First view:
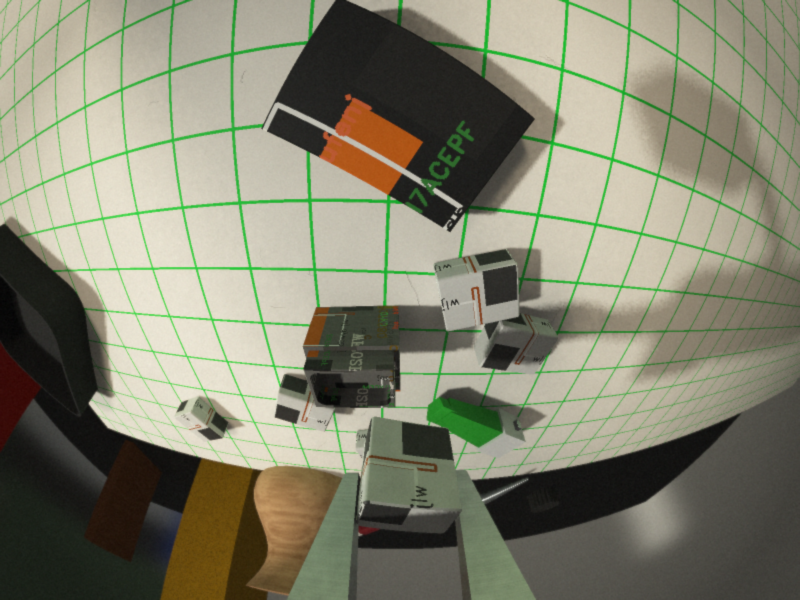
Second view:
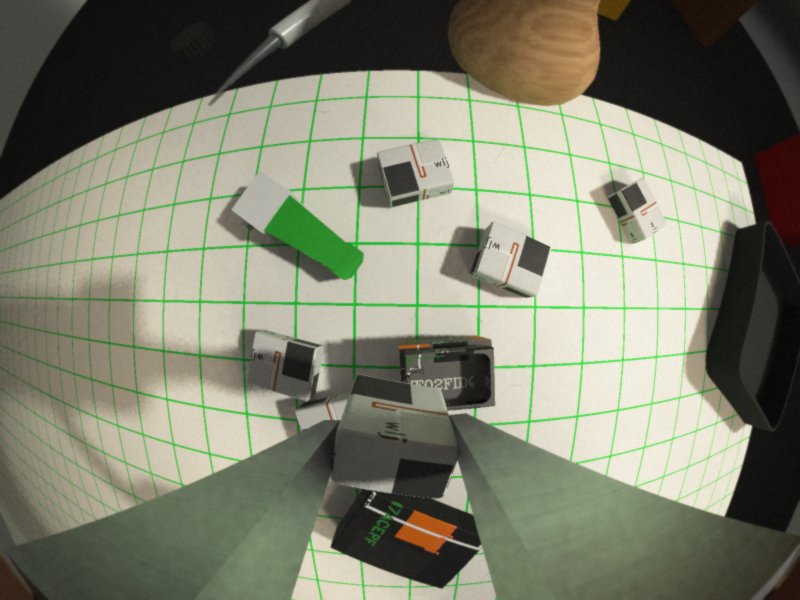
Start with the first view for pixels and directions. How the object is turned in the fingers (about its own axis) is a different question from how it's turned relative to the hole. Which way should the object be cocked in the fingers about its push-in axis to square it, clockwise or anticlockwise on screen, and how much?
anticlockwise, 15°

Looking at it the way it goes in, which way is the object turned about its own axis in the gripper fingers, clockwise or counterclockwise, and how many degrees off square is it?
15° clockwise

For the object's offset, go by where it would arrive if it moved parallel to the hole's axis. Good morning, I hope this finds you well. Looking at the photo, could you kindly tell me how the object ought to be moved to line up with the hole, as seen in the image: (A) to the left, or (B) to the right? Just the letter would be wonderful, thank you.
A

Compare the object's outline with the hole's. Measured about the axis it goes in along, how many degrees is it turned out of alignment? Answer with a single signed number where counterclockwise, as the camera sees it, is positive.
-15 degrees

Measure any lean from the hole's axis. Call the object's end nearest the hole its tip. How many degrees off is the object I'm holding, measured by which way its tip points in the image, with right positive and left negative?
2°

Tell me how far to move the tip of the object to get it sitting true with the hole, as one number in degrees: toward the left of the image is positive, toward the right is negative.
2°

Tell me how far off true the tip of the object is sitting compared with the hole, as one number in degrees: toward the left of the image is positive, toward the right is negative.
-2°

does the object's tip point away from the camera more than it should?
yes

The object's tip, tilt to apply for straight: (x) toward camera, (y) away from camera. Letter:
x

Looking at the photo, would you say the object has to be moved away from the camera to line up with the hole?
Yes

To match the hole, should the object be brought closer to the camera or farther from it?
Farther

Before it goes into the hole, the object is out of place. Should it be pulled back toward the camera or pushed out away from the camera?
Pushed out
